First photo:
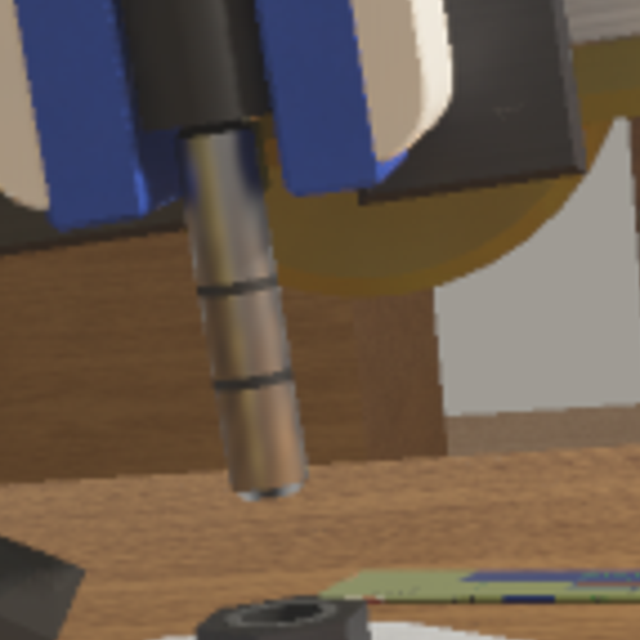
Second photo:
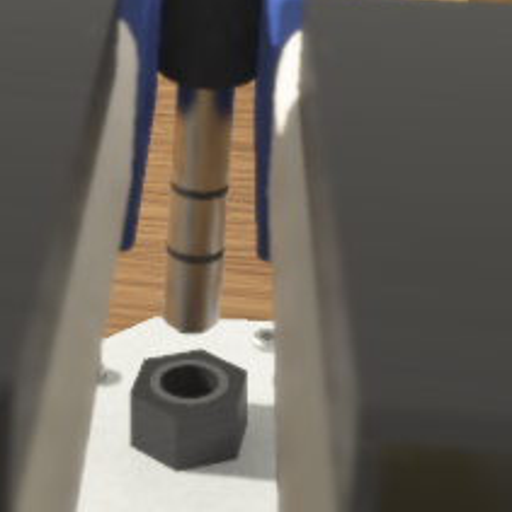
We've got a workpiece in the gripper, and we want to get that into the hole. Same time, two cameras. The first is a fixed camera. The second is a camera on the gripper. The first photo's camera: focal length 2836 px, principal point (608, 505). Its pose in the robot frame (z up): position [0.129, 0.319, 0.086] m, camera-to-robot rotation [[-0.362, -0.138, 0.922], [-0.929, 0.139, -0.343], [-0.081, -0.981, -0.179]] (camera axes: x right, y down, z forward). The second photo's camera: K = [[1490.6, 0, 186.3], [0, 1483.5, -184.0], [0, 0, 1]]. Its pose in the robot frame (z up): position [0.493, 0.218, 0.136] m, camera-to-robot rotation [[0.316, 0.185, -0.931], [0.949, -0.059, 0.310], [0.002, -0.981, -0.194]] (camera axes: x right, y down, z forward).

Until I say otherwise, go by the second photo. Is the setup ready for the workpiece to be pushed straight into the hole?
No. Swing the workpiece's back end 3° left, pivoting on its tip. Move the workpiece 3.3 mm away from the camera. Then guide it straight in.
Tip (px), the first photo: (271, 494)
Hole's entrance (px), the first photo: (281, 614)
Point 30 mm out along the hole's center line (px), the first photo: (242, 239)
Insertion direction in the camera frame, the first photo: [0.08, 0.98, 0.18]
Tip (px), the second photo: (190, 324)
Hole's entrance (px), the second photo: (189, 381)
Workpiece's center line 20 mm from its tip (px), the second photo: (201, 157)
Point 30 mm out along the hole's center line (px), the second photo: (190, 137)
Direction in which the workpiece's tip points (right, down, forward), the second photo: [-0.06, 0.98, 0.20]
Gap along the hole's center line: 9.2 mm
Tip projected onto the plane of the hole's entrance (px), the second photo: (190, 398)
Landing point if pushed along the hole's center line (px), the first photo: (283, 605)
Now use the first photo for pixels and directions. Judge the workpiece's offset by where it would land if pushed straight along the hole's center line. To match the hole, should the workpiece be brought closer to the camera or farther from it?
Closer
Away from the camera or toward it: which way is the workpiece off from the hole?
away
